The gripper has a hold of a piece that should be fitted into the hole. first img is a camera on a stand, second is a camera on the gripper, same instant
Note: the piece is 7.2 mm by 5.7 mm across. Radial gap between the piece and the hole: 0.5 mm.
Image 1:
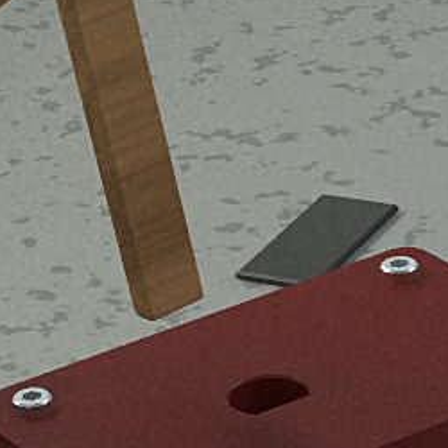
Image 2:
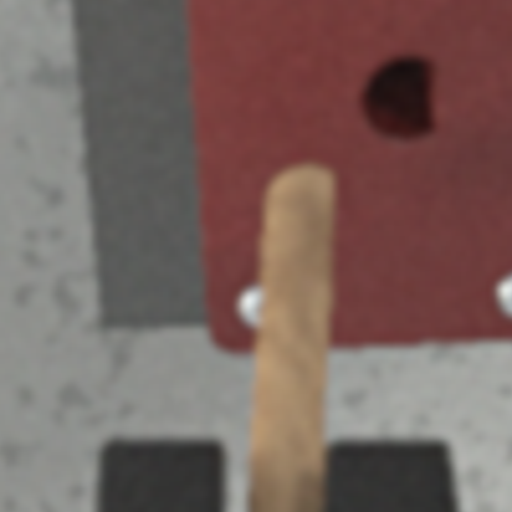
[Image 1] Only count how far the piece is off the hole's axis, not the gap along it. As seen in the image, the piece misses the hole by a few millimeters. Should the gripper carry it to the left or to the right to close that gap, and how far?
To the right, 9 mm
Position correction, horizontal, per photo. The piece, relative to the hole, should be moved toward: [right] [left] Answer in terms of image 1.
Right
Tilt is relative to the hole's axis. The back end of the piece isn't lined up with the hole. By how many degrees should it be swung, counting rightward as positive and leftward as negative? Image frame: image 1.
+8°
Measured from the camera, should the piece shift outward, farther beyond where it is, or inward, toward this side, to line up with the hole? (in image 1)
Inward
